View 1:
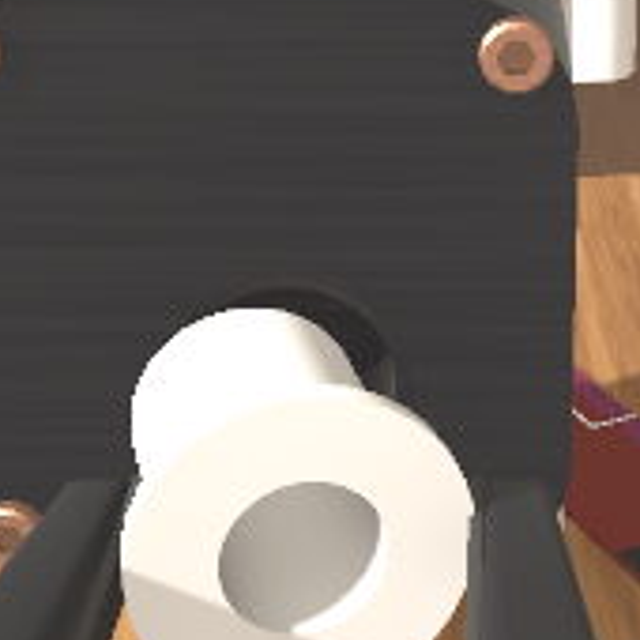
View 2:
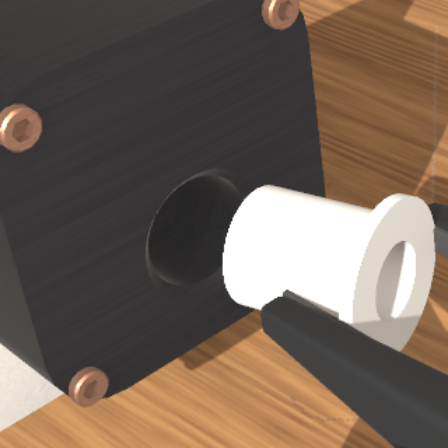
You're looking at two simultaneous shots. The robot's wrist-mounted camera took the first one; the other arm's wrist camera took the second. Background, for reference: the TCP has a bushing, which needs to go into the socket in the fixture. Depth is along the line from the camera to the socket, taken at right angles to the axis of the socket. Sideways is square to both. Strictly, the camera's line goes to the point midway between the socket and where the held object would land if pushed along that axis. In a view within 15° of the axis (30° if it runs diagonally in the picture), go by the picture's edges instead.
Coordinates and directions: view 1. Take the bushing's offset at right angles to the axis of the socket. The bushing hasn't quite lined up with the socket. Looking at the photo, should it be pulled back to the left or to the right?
It should be pulled back to the right.
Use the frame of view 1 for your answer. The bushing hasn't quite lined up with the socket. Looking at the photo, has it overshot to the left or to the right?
It has overshot to the left.
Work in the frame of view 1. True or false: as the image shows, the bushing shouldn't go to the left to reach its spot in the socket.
True
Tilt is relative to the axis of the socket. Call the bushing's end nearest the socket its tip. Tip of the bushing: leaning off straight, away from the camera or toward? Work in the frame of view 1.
Away
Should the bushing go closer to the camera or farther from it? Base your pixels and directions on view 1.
Farther
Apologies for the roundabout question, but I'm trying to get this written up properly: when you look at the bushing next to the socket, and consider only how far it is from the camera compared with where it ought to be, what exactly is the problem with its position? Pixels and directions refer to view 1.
It's too close to the camera
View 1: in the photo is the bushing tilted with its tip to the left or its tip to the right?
left
